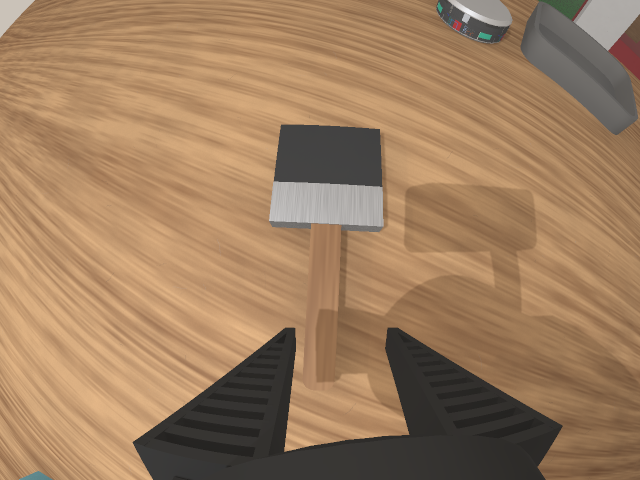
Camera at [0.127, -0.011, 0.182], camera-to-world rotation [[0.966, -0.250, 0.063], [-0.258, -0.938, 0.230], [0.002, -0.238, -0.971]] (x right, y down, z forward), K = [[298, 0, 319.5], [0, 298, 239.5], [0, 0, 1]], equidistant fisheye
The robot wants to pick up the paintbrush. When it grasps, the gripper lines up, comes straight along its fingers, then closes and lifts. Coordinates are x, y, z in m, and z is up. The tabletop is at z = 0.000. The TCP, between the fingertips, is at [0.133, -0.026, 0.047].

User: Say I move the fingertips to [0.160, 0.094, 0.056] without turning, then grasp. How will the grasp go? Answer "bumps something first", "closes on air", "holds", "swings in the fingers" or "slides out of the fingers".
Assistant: closes on air
